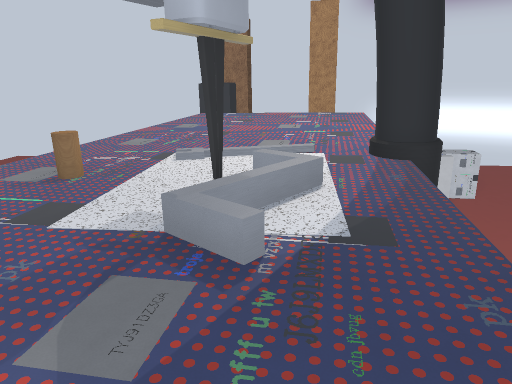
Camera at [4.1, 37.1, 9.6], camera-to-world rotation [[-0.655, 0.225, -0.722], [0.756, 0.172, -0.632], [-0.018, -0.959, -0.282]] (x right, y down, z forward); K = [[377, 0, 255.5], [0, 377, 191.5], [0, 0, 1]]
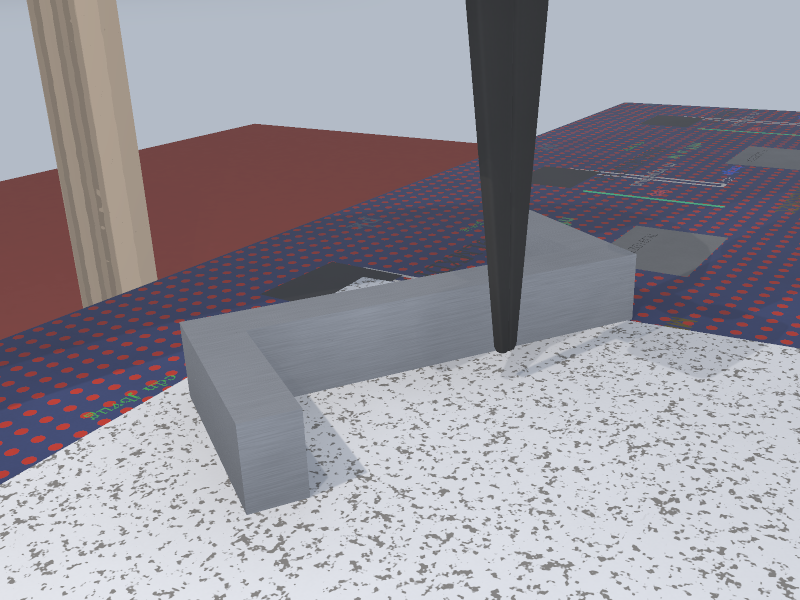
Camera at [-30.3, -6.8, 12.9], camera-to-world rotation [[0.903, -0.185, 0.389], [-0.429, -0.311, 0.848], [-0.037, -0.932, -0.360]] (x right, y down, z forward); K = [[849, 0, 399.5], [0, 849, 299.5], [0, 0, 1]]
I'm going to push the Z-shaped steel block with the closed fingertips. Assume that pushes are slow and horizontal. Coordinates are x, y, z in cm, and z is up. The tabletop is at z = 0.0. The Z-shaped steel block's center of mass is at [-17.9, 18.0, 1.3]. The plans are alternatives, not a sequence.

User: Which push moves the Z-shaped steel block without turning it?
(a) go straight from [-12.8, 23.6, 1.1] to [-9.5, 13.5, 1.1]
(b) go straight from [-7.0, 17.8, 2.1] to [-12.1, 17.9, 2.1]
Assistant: (b)
